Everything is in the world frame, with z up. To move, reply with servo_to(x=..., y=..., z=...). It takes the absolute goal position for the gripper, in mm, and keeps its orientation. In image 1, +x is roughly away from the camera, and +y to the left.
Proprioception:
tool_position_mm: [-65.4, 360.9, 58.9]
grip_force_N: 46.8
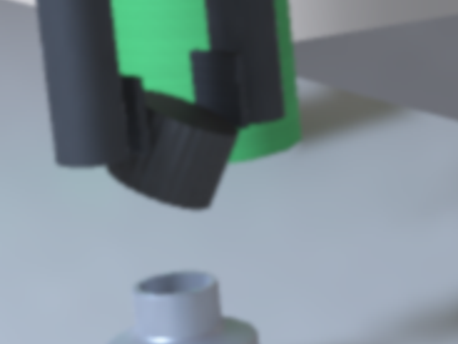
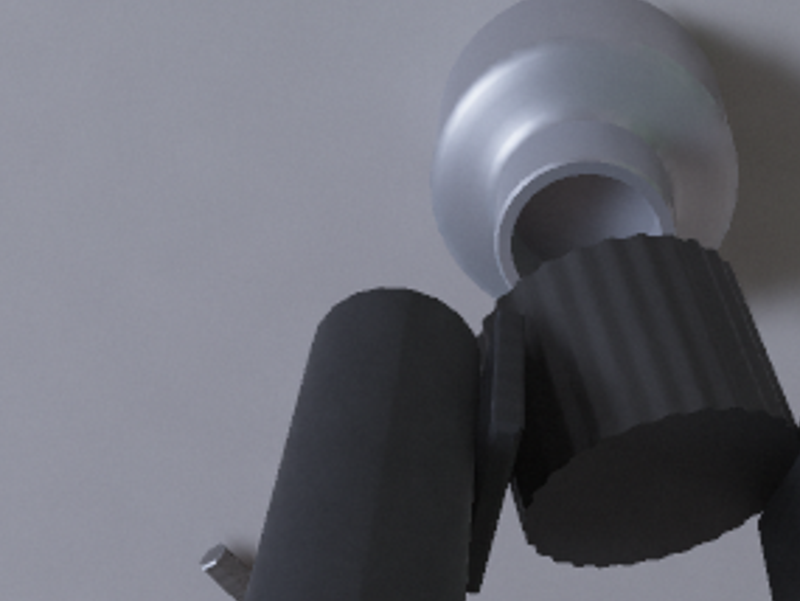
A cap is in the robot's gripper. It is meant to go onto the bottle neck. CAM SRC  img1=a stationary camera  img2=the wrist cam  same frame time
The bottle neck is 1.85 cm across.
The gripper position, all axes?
[-65.4, 360.9, 58.9]
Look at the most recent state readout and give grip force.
46.8 N
